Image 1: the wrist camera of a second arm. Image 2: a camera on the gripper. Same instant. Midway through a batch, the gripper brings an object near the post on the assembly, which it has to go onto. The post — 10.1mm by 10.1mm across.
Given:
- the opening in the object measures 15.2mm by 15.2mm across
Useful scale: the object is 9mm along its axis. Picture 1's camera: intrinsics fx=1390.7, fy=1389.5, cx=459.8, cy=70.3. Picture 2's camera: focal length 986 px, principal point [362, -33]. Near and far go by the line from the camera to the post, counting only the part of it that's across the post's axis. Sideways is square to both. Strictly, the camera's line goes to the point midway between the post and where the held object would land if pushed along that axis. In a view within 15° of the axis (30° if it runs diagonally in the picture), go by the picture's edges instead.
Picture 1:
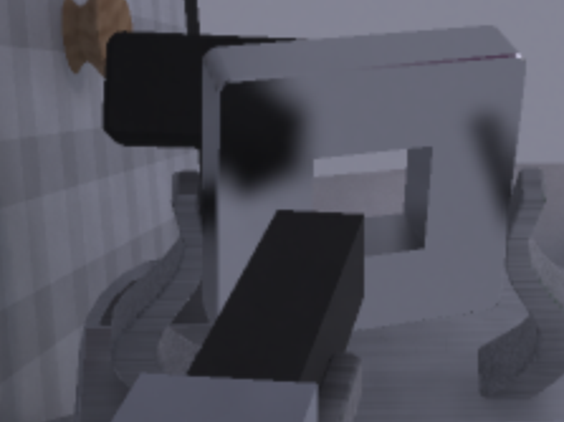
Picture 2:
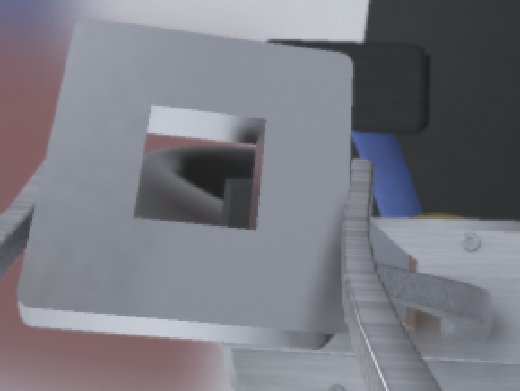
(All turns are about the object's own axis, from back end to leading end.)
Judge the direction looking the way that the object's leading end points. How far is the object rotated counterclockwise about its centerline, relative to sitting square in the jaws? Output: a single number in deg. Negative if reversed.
+2
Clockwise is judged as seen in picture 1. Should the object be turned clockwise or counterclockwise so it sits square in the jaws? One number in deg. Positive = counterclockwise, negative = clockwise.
+2
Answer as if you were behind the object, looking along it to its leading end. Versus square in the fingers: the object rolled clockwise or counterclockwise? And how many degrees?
2° counterclockwise
